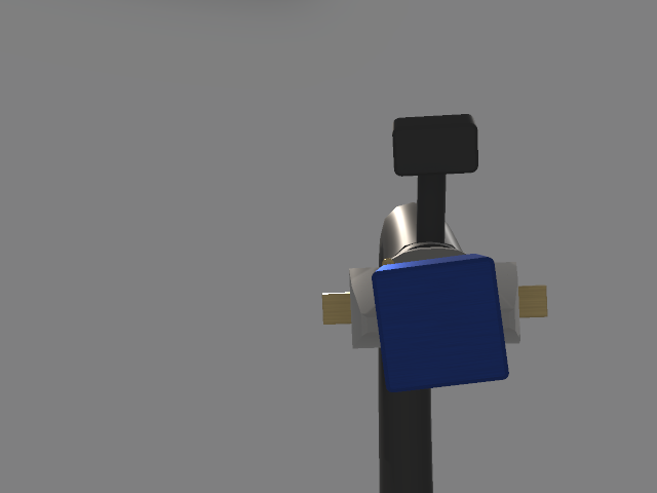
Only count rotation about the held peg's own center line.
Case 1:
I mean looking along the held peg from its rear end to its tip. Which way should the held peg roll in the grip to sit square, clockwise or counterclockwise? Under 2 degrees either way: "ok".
counterclockwise

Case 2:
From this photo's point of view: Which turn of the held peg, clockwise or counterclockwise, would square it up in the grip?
clockwise

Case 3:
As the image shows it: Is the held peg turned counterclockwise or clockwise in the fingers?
counterclockwise
